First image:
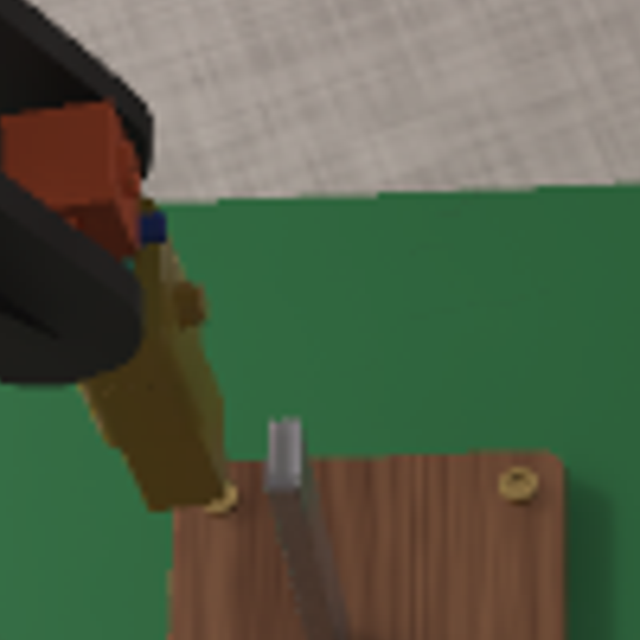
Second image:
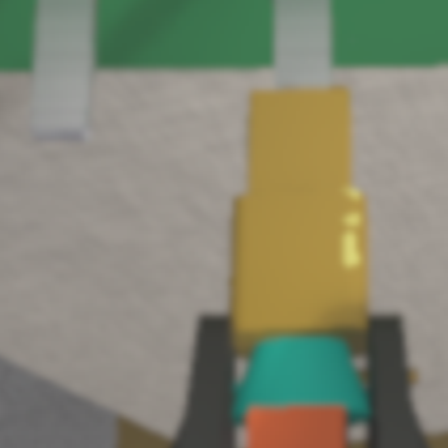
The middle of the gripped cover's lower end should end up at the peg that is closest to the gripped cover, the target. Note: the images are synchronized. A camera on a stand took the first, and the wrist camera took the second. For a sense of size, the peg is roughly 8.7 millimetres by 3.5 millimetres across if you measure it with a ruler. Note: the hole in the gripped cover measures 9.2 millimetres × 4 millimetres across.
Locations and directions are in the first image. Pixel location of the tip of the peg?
(282, 450)
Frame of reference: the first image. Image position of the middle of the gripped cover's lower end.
(185, 453)
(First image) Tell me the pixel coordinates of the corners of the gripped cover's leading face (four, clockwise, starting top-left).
(143, 405), (223, 393), (228, 502), (148, 514)
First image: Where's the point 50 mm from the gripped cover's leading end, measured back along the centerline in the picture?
(74, 196)
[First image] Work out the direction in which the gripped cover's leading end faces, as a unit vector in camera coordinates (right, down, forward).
[0.10, 0.47, 0.87]
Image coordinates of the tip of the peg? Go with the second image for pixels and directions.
(303, 135)
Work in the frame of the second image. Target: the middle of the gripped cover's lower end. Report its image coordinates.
(301, 104)
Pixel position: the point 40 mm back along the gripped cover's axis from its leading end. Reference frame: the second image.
(300, 372)
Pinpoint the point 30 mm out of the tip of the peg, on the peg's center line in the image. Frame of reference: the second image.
(306, 327)
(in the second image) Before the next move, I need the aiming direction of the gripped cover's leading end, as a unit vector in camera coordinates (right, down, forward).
[0.00, -0.93, 0.37]
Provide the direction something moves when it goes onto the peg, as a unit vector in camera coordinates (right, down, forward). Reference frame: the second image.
[-0.01, -0.95, 0.31]
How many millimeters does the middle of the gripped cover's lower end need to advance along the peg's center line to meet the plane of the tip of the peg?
0.5 mm
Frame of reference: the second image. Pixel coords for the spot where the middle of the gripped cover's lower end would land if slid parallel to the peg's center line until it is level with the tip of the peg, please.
(301, 100)
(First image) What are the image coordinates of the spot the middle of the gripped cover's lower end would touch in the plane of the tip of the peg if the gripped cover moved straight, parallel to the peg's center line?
(186, 456)
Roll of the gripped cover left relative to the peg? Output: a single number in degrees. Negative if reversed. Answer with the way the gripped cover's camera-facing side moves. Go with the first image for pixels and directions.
-5
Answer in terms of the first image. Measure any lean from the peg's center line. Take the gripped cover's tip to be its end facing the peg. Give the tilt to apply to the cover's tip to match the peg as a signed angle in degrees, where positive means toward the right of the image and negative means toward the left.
-4°
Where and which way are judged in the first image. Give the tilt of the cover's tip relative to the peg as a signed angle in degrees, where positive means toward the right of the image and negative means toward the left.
+4°
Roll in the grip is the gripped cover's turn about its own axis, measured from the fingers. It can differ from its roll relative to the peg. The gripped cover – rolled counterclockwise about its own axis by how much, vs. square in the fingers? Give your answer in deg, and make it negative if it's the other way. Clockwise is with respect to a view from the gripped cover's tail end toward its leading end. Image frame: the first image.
5
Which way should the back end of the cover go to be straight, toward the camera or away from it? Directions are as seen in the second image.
Away from the camera, by 4°.
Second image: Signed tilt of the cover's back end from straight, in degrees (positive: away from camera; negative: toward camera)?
-4°
